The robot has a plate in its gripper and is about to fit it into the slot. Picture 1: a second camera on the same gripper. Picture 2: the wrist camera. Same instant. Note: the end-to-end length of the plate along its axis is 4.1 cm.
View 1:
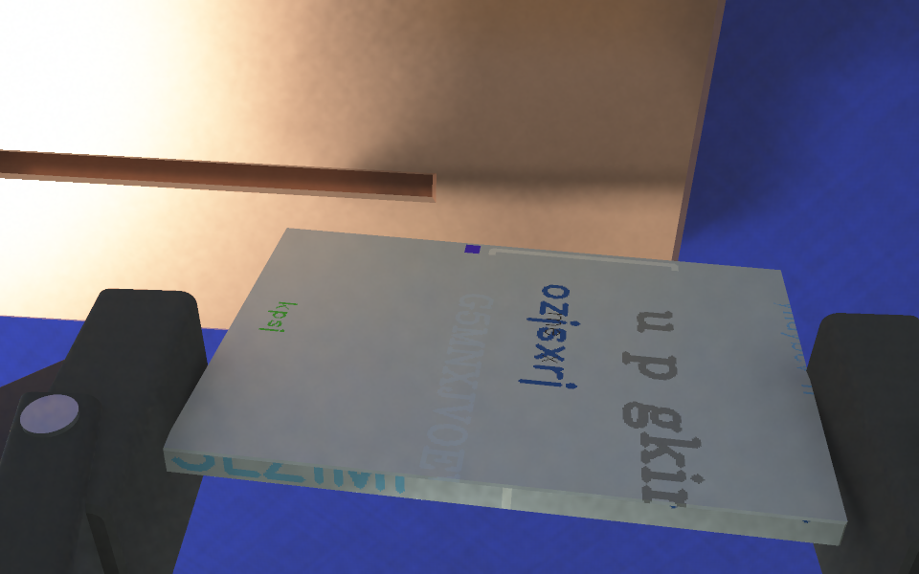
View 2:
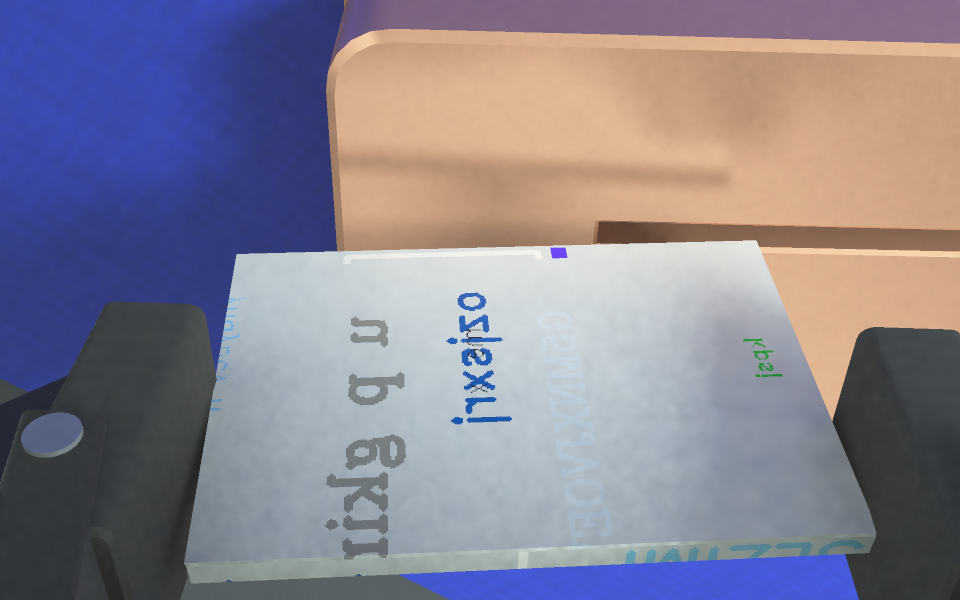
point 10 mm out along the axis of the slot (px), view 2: (859, 289)
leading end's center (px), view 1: (527, 257)
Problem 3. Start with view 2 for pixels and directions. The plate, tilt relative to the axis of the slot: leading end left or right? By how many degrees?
left, 3°
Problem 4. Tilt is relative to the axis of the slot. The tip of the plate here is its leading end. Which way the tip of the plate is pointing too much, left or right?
It points too much to the left.
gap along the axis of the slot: 9.6 mm
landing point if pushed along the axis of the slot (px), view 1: (528, 216)
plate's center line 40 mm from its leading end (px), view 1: (493, 485)
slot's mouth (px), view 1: (199, 175)
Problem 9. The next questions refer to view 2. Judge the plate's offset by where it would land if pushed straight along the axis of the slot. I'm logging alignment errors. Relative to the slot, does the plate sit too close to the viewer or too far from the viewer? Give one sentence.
It sits too close to the viewer.
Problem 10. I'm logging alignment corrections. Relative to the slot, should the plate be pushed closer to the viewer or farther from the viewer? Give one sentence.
It should be pushed farther from the viewer.
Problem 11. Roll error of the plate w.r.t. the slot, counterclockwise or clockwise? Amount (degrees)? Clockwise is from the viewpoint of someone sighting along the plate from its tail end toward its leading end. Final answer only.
counterclockwise, 1°
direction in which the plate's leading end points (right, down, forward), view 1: [0.13, -0.52, 0.84]
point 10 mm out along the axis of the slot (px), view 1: (177, 215)
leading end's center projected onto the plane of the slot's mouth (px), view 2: (499, 209)
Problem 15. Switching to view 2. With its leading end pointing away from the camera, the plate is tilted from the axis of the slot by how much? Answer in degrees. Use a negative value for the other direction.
-4
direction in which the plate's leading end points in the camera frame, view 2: [-0.07, -0.66, 0.75]
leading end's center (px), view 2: (499, 255)
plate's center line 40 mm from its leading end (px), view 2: (536, 545)
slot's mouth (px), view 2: (837, 240)
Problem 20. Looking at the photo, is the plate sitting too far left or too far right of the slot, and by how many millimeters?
Too far left, 39.0 mm
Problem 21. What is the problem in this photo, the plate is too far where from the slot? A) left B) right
A
